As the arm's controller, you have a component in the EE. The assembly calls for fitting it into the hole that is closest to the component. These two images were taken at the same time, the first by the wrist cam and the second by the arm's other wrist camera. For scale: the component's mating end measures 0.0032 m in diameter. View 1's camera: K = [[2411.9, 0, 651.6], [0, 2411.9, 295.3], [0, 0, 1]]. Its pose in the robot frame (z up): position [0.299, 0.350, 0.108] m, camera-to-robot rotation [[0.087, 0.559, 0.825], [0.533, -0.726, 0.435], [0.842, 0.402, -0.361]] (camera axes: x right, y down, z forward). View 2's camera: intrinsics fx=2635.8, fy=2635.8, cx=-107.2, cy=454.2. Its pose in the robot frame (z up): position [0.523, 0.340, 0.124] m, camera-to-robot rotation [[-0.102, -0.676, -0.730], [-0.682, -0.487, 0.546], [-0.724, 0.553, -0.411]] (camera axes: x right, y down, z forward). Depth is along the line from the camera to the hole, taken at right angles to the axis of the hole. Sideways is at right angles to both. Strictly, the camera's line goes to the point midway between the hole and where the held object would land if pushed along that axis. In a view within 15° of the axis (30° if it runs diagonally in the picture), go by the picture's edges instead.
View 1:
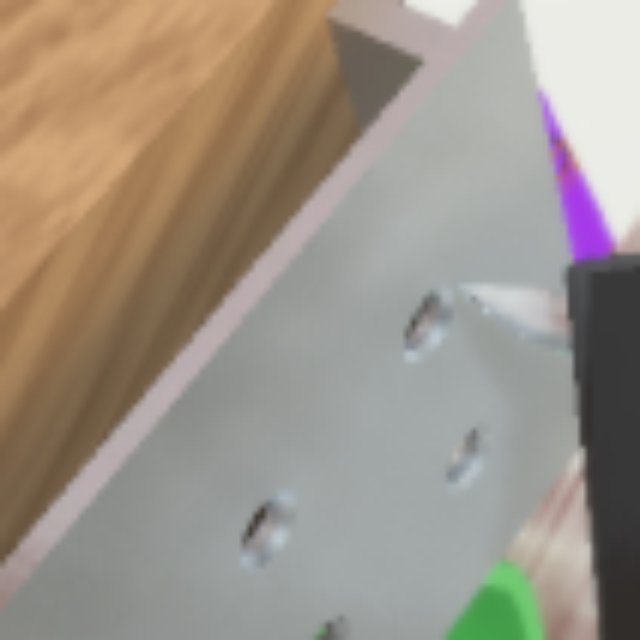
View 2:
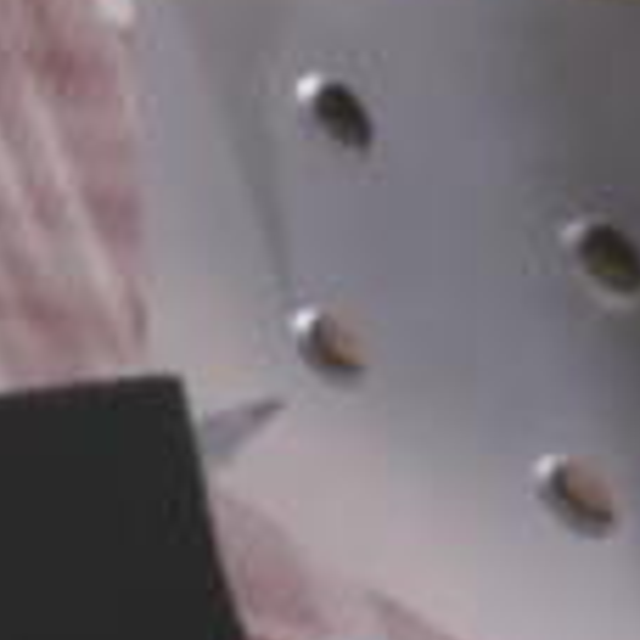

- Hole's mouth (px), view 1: (429, 325)
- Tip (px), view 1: (461, 287)
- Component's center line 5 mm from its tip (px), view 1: (536, 314)
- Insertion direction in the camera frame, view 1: [-0.84, -0.40, 0.36]
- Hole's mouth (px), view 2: (328, 349)
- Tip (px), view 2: (282, 400)
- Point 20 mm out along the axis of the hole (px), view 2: (72, 559)
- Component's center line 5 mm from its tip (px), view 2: (213, 442)
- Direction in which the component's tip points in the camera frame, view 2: [0.81, -0.46, 0.37]
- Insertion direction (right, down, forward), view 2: [0.72, -0.55, 0.41]
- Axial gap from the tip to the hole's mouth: 2.0 mm
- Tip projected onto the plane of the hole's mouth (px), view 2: (305, 381)
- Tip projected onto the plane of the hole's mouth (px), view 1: (434, 274)
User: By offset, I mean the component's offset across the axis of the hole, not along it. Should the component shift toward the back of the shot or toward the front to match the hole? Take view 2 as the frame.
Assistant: Toward the front
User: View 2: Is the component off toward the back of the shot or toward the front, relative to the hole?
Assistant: Toward the back
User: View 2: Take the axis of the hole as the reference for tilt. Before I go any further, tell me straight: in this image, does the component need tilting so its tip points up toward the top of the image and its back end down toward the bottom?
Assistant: Yes
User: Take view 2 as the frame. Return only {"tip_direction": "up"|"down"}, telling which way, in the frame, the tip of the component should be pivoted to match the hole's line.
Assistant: {"tip_direction": "up"}
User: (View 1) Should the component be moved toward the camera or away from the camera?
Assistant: away from the camera
